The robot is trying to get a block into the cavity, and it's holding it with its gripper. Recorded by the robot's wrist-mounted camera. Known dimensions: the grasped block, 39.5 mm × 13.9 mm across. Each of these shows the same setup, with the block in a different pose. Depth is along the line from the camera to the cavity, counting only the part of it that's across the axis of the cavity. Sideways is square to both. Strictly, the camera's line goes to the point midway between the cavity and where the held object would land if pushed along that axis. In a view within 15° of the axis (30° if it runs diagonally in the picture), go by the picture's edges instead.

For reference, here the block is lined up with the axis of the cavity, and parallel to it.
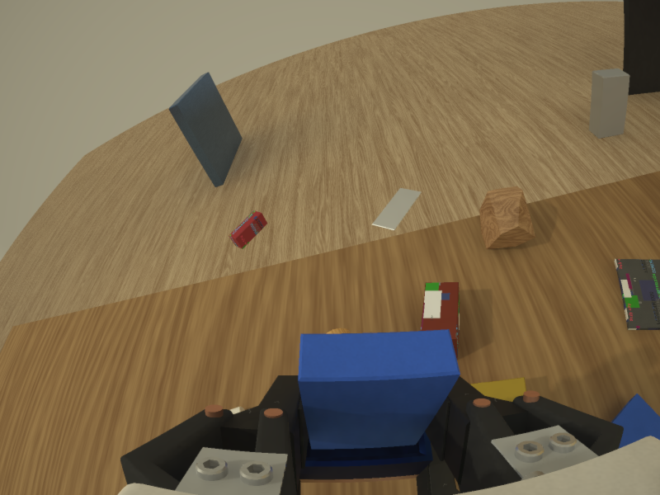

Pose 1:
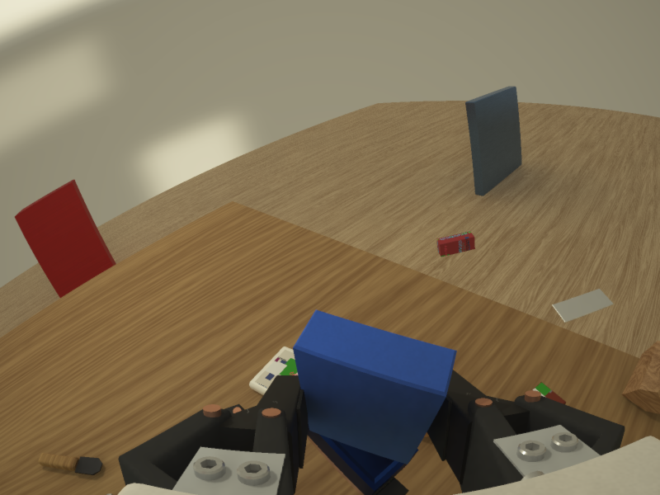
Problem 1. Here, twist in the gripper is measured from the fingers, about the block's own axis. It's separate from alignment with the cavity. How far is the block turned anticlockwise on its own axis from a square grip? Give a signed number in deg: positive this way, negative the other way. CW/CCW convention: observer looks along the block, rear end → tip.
-24
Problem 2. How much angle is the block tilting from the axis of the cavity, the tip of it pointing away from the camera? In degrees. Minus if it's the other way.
-2
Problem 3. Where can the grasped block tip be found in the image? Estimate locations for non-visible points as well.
[364, 433]
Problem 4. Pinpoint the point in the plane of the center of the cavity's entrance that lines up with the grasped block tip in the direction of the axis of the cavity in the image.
[360, 448]

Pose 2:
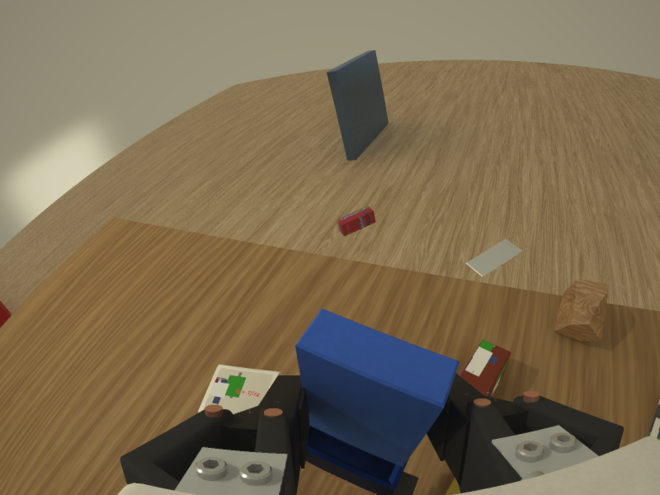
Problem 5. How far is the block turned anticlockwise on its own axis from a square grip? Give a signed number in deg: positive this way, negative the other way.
-28
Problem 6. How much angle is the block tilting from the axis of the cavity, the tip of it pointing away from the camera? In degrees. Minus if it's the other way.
0
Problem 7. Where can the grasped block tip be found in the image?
[362, 432]
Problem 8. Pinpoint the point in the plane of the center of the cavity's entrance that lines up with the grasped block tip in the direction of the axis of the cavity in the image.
[352, 448]

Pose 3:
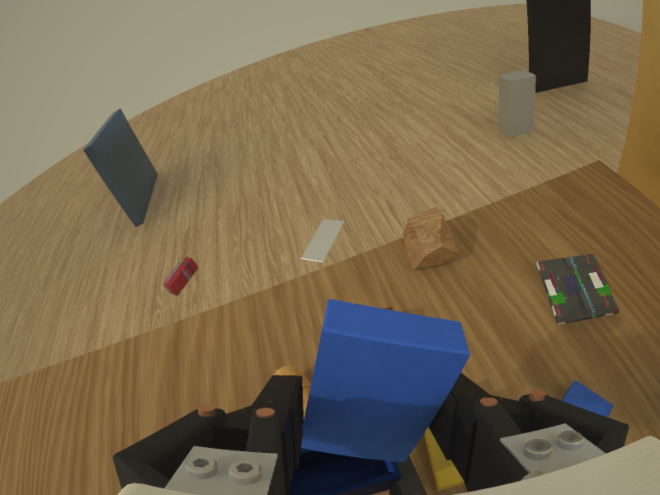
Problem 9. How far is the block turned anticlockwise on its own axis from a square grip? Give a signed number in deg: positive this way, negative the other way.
-6
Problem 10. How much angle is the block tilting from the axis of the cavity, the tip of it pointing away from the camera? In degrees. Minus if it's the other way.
-11
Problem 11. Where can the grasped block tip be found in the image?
[353, 442]
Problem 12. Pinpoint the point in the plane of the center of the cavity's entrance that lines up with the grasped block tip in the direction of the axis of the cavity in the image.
[347, 462]

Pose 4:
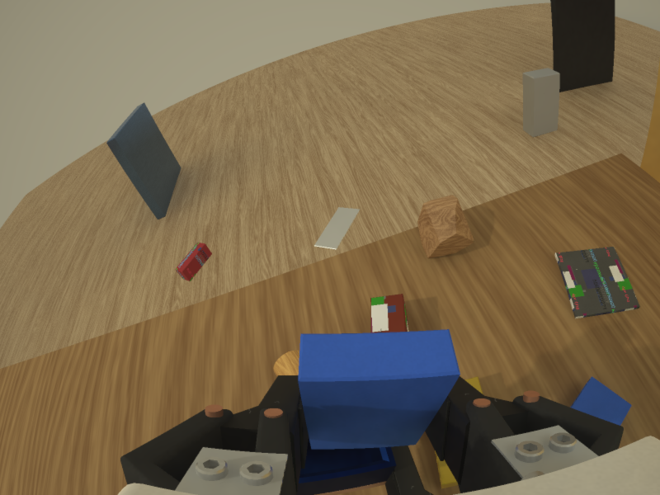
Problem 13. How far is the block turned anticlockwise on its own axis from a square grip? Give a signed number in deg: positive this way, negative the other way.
0
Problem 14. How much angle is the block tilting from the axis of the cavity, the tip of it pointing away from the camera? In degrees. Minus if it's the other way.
3
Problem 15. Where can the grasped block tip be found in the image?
[363, 432]
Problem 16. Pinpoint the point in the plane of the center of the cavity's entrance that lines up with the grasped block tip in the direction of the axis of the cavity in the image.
[360, 442]

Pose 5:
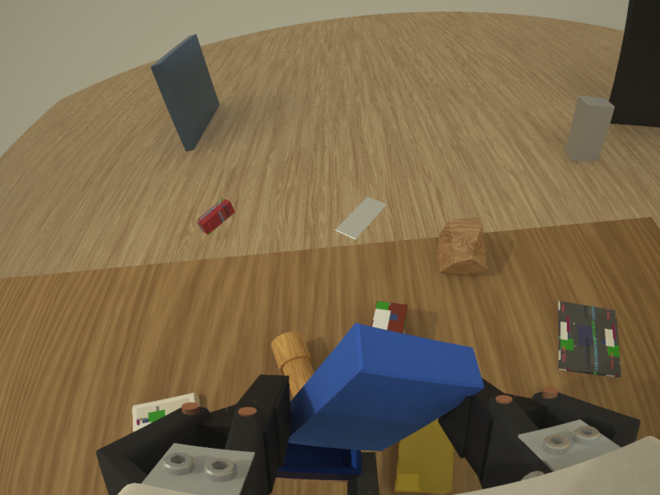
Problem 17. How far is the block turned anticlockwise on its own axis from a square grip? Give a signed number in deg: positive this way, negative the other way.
1
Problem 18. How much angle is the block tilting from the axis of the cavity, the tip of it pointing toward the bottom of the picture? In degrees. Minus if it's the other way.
4
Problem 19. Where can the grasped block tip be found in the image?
[333, 431]
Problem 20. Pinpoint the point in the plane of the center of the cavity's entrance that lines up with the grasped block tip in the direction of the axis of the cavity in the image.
[320, 449]

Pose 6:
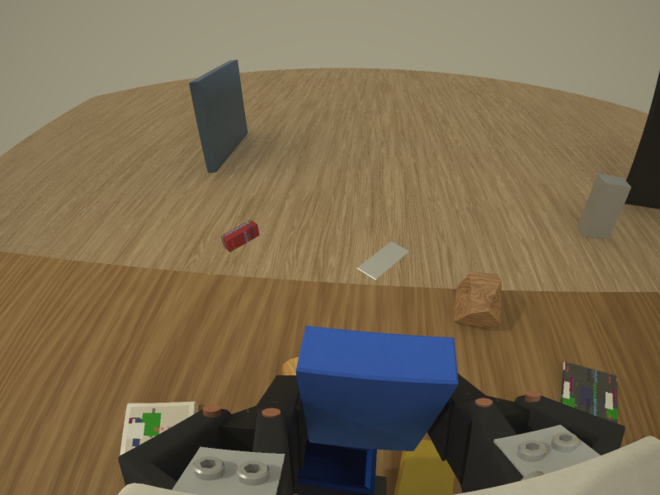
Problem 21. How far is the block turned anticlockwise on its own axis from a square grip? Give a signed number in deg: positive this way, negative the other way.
-8
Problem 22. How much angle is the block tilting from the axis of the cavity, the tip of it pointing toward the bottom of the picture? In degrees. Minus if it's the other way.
-2
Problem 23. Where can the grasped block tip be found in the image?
[363, 432]
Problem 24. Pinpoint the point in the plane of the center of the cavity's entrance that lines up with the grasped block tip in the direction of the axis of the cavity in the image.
[336, 457]

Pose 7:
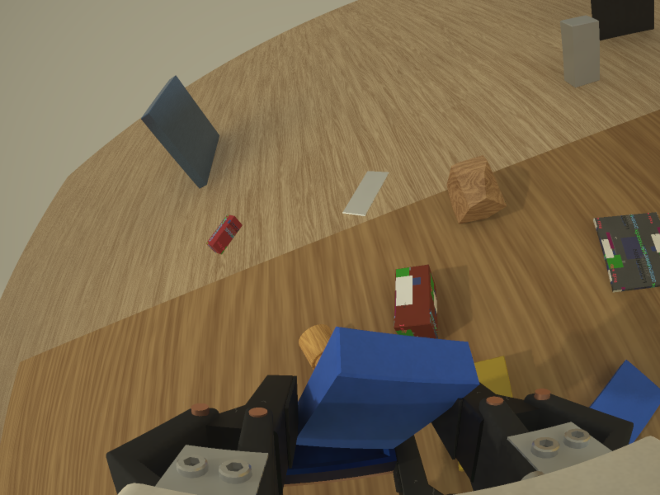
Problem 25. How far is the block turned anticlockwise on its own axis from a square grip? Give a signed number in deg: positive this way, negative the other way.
0
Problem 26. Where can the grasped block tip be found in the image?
[343, 431]
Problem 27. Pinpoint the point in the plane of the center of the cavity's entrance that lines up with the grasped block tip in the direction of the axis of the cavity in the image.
[344, 436]
